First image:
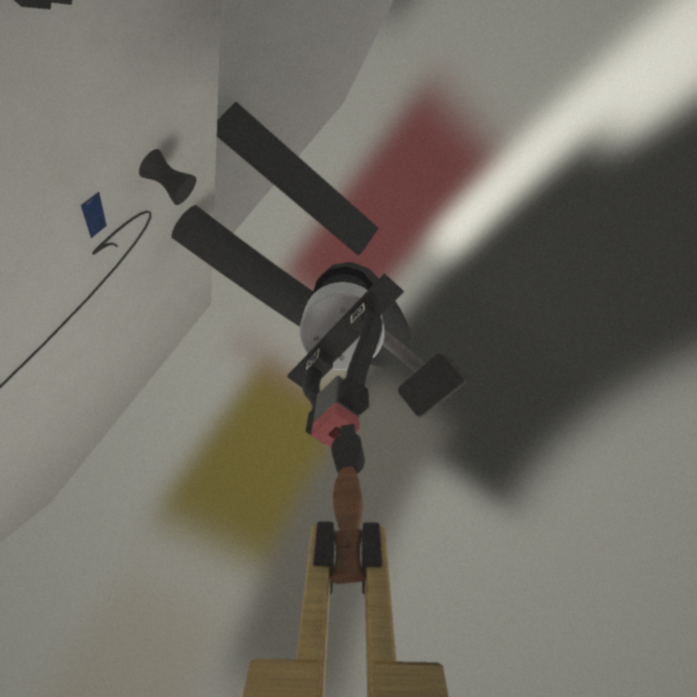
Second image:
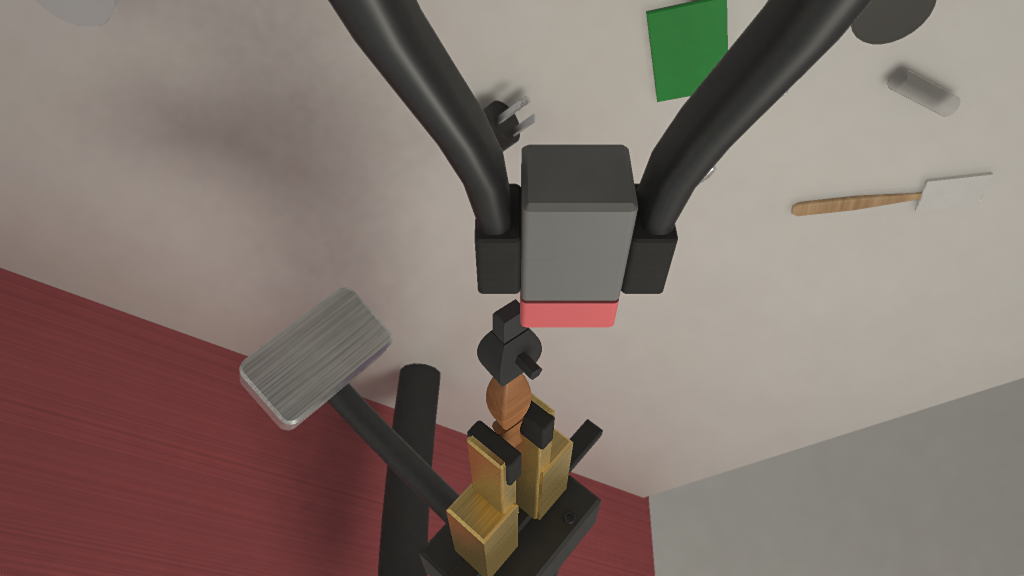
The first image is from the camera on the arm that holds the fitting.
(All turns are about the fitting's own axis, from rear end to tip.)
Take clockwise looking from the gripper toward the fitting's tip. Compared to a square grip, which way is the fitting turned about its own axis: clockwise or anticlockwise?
Anticlockwise
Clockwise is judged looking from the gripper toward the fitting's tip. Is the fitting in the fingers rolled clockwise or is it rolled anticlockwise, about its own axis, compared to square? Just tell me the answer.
Anticlockwise
